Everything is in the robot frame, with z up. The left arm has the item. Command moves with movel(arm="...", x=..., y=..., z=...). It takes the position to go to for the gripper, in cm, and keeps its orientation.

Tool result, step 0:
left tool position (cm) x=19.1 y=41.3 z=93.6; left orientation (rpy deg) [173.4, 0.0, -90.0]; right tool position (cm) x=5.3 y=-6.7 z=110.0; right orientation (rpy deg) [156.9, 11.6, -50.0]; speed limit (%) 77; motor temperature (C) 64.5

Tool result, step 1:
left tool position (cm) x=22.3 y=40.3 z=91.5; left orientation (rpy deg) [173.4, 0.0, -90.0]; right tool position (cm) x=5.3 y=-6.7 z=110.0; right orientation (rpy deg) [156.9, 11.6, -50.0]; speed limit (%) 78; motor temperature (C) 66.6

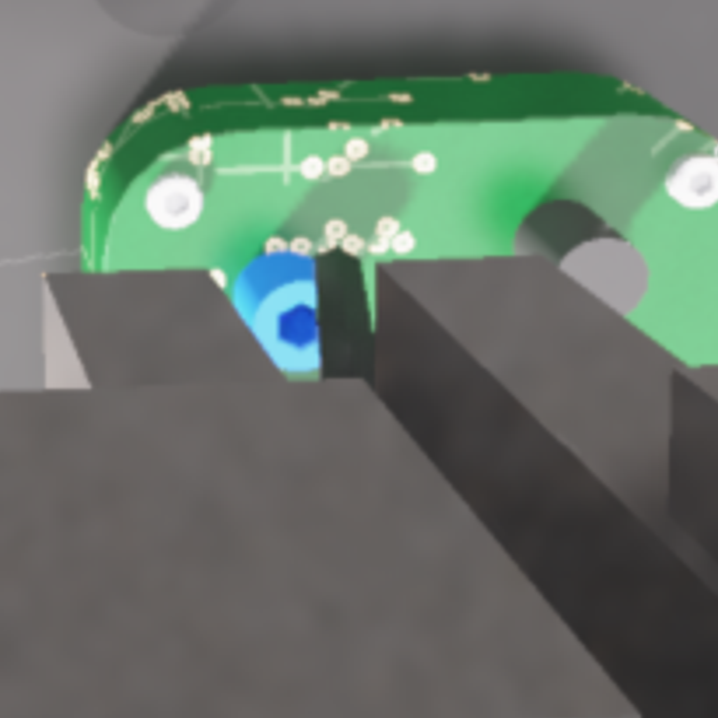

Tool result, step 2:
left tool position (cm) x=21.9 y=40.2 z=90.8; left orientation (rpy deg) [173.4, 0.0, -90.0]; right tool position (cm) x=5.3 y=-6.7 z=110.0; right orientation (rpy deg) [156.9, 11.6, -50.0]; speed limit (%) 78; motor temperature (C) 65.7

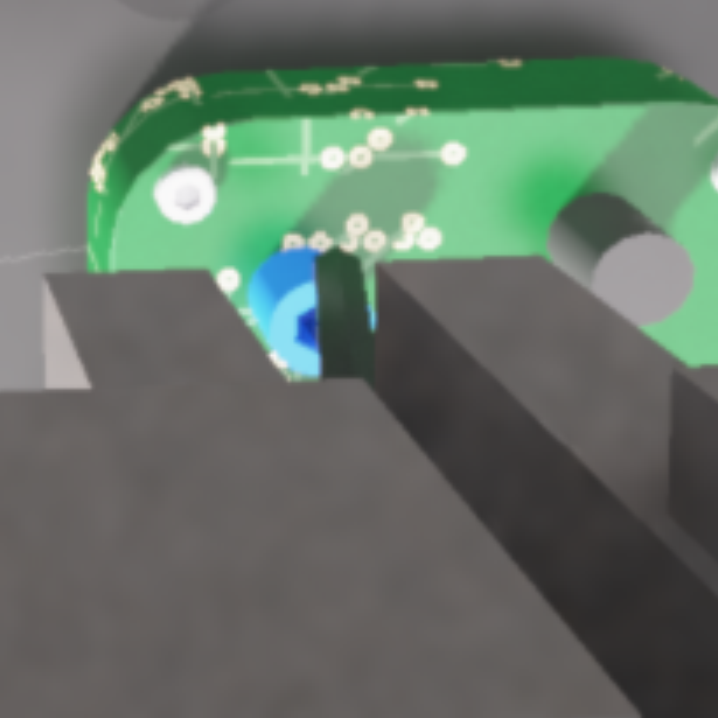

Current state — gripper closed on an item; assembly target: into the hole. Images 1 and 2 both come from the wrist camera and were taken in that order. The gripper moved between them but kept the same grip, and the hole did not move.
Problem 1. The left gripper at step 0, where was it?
x=19.1 y=41.3 z=93.6
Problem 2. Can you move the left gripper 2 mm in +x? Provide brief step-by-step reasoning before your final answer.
Now at x=21.9 y=40.2 z=90.8
Move by x=0.2 y=0.0 z=0.0
x: 21.9 + 0.2 = 22.1
y: 40.2 + 0.0 = 40.2
z: 90.8 + 0.0 = 90.8
Final answer: movel(arm="left", x=22.1, y=40.2, z=90.8)
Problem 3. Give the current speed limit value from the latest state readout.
78%
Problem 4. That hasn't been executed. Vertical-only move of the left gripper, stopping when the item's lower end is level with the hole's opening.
movel(arm="left", x=21.9, y=40.2, z=90.5)
